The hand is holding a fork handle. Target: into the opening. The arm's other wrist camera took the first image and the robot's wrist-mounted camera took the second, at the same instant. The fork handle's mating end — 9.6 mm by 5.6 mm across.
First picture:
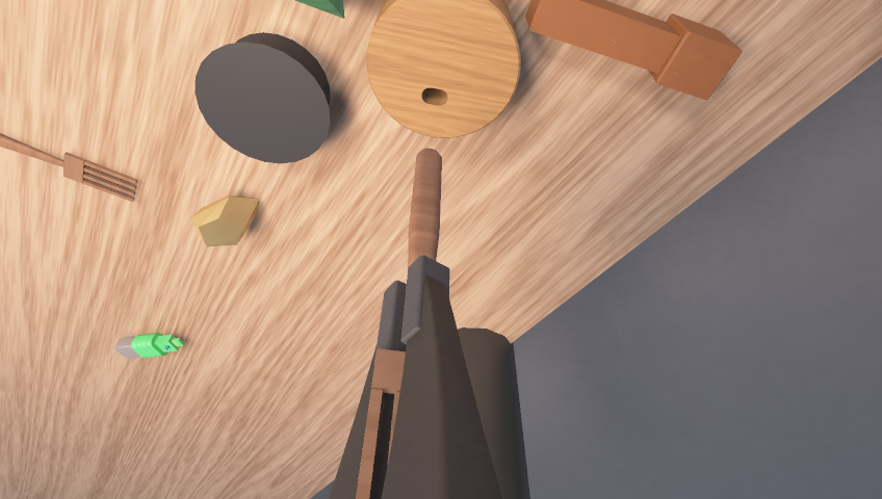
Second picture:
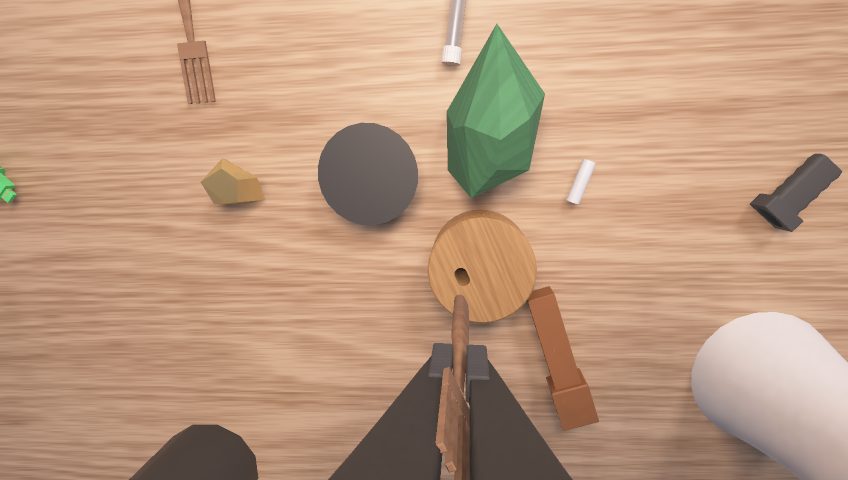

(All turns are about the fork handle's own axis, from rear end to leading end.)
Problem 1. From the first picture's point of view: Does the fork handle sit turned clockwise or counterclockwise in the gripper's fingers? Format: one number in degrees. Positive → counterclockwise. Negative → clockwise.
26
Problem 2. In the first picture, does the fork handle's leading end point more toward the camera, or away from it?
away
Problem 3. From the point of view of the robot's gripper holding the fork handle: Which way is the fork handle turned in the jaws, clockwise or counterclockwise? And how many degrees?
counterclockwise, 26 deg
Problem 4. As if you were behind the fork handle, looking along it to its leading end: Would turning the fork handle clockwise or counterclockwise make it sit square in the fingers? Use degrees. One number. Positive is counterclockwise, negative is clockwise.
-26
